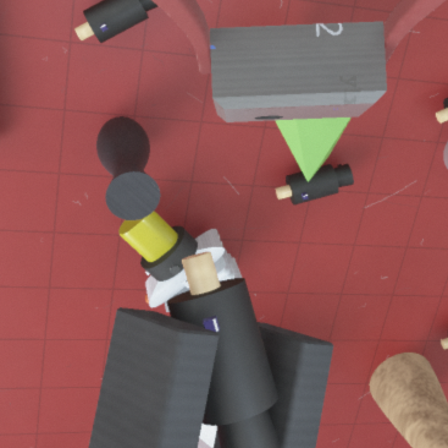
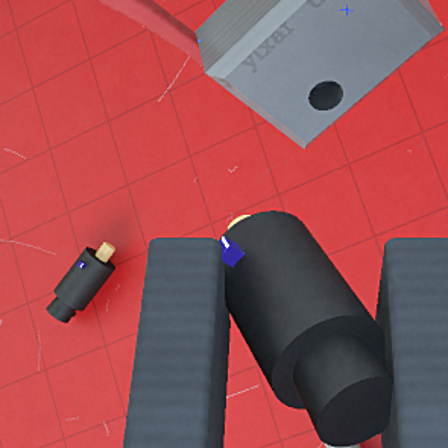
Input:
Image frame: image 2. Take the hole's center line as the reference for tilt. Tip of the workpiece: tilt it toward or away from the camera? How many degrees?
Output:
Toward, 4°

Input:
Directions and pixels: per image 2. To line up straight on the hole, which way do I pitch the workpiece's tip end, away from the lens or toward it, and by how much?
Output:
Toward the lens, 4°

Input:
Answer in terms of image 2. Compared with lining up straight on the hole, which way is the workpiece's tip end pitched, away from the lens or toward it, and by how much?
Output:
Away from the lens, 4°

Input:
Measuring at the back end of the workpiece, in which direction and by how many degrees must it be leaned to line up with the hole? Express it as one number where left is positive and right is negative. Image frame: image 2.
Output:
+13°

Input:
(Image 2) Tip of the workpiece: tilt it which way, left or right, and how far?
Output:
13° to the right

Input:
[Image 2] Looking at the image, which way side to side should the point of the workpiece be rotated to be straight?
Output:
Right

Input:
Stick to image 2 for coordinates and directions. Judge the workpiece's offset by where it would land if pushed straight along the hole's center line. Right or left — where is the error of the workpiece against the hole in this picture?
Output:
Left

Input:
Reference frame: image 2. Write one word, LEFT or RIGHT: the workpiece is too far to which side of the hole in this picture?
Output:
LEFT

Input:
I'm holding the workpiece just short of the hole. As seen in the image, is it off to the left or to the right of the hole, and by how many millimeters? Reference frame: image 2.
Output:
To the left, 20 mm
